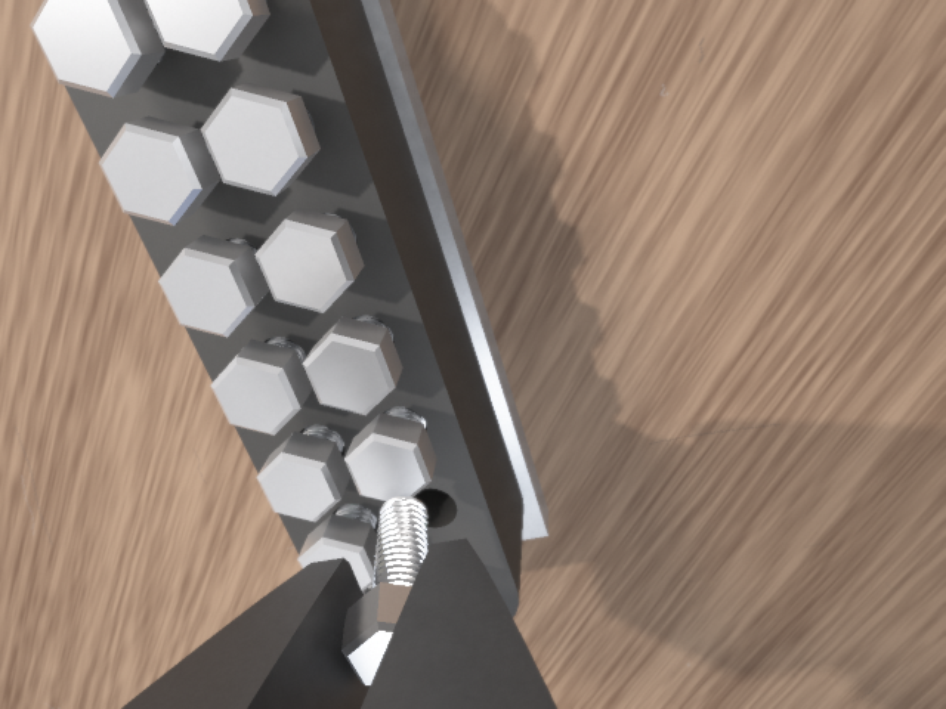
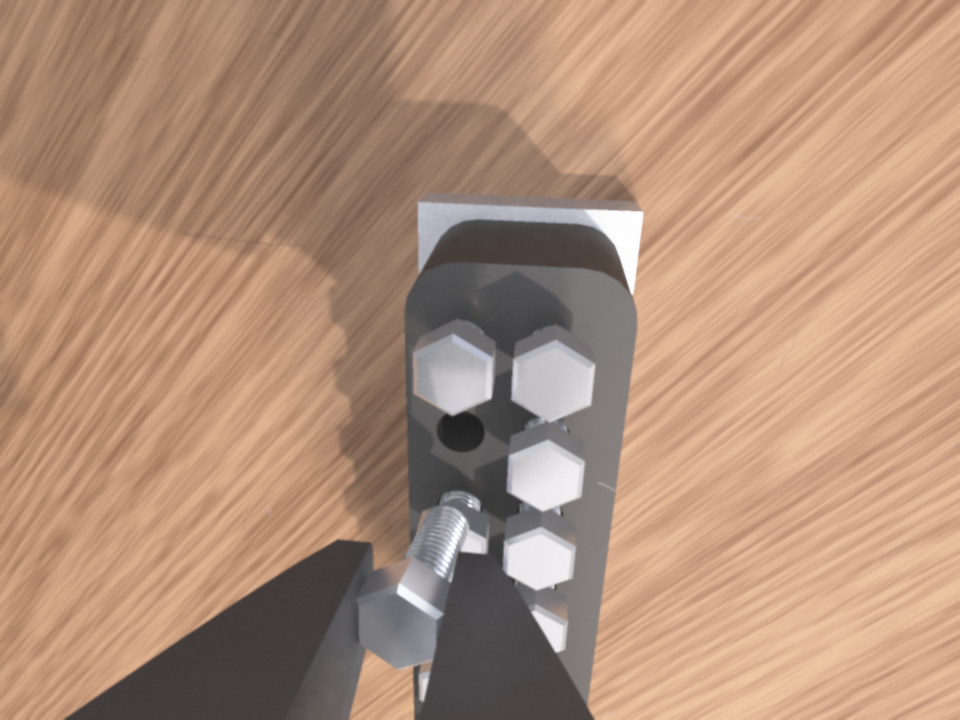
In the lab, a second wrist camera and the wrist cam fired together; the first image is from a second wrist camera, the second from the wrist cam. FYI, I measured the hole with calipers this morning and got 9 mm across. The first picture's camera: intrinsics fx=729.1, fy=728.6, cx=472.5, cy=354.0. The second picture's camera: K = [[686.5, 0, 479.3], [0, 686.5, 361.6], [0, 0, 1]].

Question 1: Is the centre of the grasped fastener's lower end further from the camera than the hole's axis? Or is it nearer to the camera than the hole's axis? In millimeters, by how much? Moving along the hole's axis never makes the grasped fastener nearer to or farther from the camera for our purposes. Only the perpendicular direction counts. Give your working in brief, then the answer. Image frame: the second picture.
The second picture: leading end at (447, 525), hole at (460, 431)
The first picture: leading end at (403, 513), hole at (432, 508)
Let g be the gap along the axis, d the offset away from the second picture's camera, and s the offset to the right in the second picture
s ≈ 1.3 mm
In the second picture it looks 16.1 mm out along the axis: 0.52 g + 0.85 d - 0.01 s = 16.1
In the first picture it looks 1.7 mm out along the axis: 0.63 g - 0.74 d + 0.24 s = 1.7
Solving: g = 14.2 mm, d = 10.2 mm
Answer: Further, 10.2 mm

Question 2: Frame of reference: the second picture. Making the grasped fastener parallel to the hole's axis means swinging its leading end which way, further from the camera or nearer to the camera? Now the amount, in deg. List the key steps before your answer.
If it were straight, the grasped fastener would be seen about 39° from end-on
It's seen about 34° from end-on
Its tail end leans 39 - 34 = 5° nearer to the camera, so its leading end points further from the camera
Answer: Nearer, 5°

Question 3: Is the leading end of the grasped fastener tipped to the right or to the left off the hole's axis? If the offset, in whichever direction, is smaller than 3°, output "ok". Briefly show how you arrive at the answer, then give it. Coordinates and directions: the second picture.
Leading end at (447, 525)
20 mm back along its center line: (413, 597)
If it were straight, that would be at (428, 611)
The difference has a component of 17.7 px to the left
At about 6.85 px/mm, that's 17.7 / 6.85 = 2.6 mm
Its tail end leans asin(2.6 / 20) = 7° that way, so its leading end points to the right
Answer: Right

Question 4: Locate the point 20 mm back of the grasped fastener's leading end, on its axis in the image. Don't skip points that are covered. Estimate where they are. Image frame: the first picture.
(398, 613)

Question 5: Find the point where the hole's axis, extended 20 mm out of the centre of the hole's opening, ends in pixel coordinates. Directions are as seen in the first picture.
(415, 586)

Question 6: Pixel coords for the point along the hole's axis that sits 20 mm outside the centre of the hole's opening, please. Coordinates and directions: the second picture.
(445, 496)

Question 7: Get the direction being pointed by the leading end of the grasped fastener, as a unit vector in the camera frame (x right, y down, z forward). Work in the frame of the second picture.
[0.20, -0.30, 0.93]

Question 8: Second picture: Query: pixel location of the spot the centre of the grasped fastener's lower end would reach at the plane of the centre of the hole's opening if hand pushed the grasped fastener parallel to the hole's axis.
(457, 477)

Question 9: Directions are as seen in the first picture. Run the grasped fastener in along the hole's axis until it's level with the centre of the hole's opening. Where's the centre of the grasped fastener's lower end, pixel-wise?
(417, 462)

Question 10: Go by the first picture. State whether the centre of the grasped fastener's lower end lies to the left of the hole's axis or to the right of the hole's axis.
Left

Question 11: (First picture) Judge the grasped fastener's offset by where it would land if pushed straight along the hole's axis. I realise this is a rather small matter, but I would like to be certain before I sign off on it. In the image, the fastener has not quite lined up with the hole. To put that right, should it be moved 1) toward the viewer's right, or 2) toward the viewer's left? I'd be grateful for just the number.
1
